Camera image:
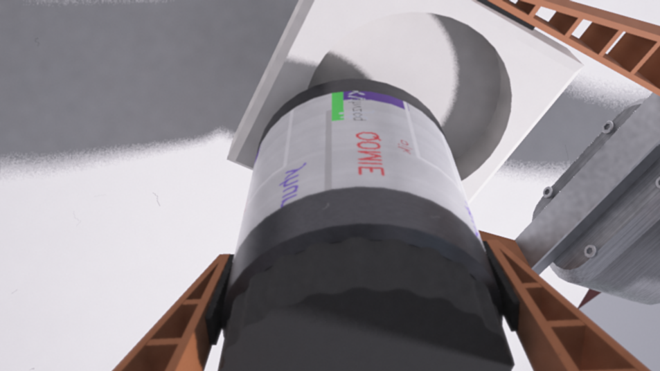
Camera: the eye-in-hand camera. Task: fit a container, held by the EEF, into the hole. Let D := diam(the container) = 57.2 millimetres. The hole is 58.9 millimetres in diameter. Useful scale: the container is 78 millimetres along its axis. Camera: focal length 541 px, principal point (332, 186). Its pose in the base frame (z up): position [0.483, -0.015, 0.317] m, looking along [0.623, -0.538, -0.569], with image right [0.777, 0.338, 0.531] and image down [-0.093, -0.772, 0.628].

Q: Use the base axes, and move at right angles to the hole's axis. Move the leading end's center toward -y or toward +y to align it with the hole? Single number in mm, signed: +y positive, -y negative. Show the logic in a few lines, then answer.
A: Move to the right ≈ 17.9 mm, along [0.72, 0.49, 0.49]
Move away from the viewer ≈ -13.4 mm, along [0.41, -0.87, 0.28]
y: 17.9 × 0.49 + -13.4 × -0.87 = 20.4 mm
So: 20.4
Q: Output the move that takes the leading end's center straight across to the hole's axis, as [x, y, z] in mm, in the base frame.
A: [7.4, 20.5, 5.0]
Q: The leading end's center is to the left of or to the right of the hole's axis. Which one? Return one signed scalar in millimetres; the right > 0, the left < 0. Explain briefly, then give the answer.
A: Leading end at (352, 164), hole at (407, 115)
Gap along the axis ≈ 0.3 mm
Pushed straight in, it lands at (352, 163)
Its miss has a component of 61.0 px to the left
Scale that way ≈ 3.42 px/mm
Offset = 61.0 / 3.42 = 17.8 mm
So: -17.8
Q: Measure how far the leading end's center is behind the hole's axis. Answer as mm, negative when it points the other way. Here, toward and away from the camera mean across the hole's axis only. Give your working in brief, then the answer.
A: Leading end at (352, 164), hole at (407, 115)
Gap along the axis ≈ 0.3 mm
Pushed straight in, it lands at (352, 163)
Its miss has a component of 39.5 px away from the viewer
Scale that way ≈ 2.94 px/mm
Offset = 39.5 / 2.94 = 13.4 mm
So: 13.4
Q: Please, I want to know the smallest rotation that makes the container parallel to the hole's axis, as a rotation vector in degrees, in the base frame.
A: [0, 0, 0]
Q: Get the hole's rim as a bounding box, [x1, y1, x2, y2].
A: [304, 12, 511, 198]
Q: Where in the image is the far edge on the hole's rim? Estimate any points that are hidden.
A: (415, 197)
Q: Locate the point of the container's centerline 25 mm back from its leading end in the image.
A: (355, 214)
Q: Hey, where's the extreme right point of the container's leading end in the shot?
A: (440, 151)
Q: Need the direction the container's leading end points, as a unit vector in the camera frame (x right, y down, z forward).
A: [0.00, -0.57, 0.82]
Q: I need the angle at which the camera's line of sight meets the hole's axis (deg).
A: 28
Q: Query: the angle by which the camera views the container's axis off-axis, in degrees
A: 33
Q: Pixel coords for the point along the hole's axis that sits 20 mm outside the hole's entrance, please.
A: (416, 151)
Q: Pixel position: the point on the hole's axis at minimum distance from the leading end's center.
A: (407, 115)
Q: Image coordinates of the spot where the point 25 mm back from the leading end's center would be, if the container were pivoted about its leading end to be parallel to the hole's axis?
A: (355, 214)
